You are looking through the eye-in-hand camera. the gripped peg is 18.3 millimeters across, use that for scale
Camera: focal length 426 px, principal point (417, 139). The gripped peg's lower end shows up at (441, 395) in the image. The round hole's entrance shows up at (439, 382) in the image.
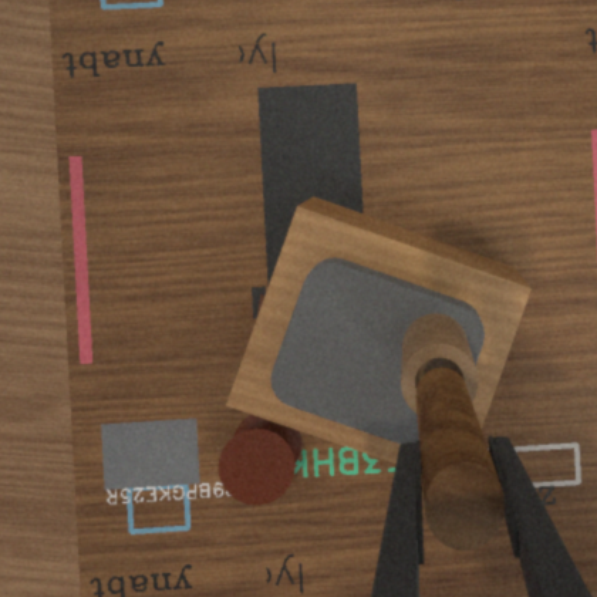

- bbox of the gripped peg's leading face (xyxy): [415, 367, 467, 423]
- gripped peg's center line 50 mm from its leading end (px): (463, 499)
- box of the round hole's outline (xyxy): [414, 357, 464, 407]
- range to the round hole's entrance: 18.2 cm
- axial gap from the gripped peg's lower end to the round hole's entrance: 10.3 mm
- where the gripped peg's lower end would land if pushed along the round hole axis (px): (439, 378)
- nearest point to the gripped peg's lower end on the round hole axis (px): (441, 399)
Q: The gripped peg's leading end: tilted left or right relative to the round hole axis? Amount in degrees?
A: left, 2°
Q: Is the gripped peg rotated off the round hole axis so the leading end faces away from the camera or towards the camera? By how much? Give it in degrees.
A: away, 7°
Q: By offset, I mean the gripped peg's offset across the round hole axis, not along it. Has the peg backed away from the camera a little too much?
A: No
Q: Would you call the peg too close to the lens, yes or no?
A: Yes
